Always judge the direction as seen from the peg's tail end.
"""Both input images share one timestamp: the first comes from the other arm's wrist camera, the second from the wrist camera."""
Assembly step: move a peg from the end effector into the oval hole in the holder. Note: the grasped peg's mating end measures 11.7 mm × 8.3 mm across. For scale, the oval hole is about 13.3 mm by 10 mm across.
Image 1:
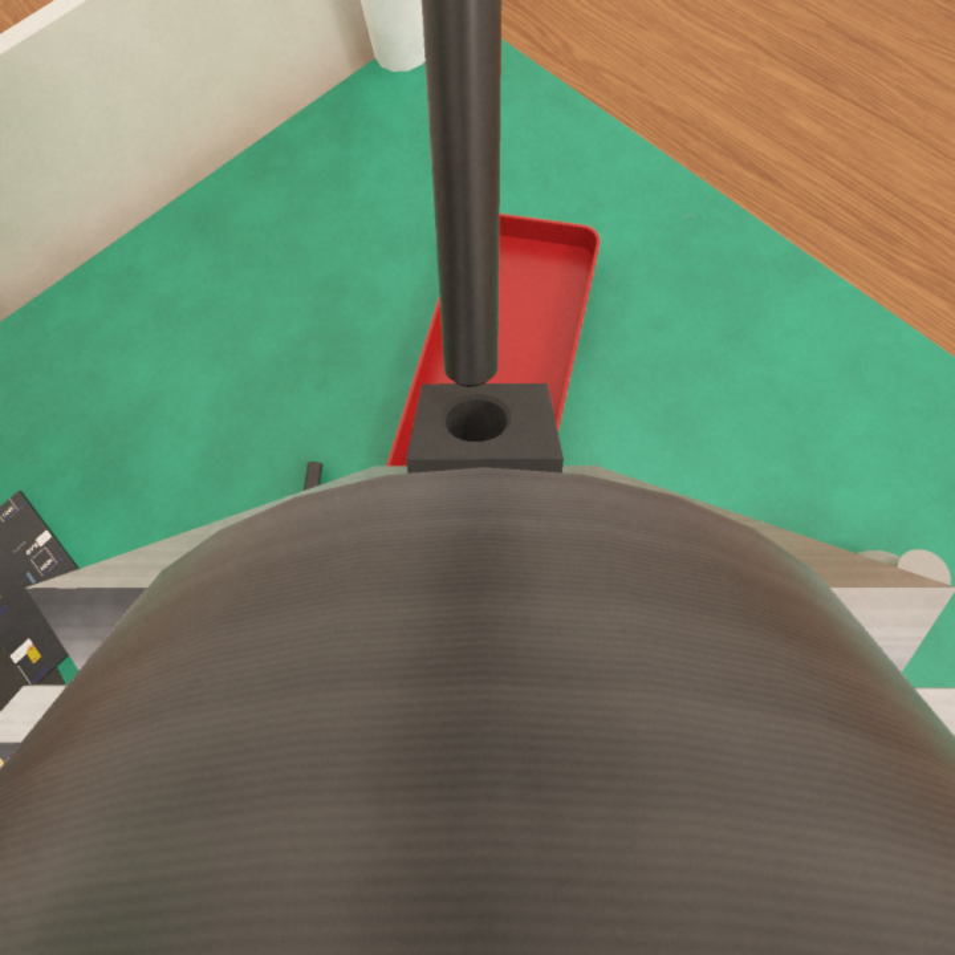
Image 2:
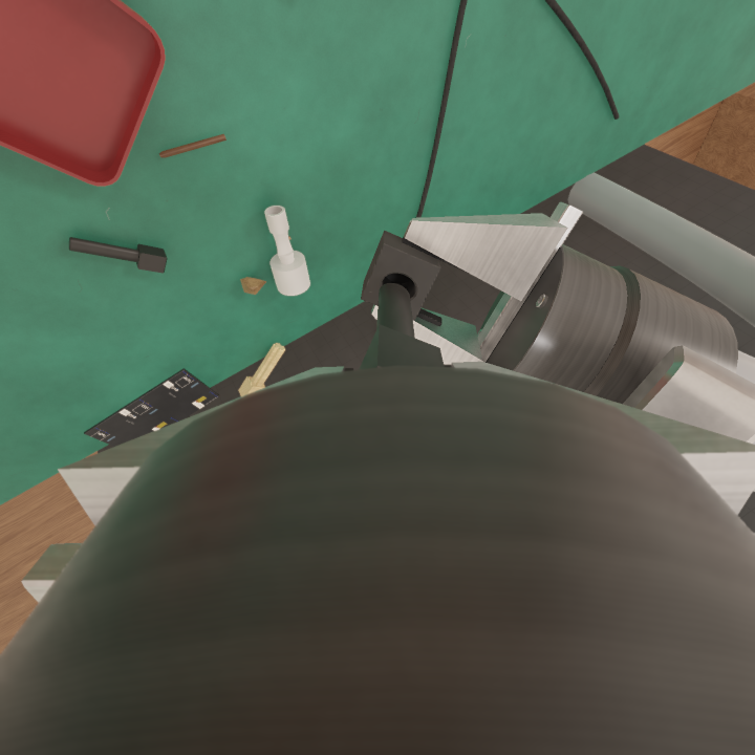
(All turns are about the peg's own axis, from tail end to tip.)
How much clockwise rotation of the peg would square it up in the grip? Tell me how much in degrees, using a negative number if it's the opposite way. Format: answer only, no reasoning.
-26

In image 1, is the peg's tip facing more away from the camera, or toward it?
away
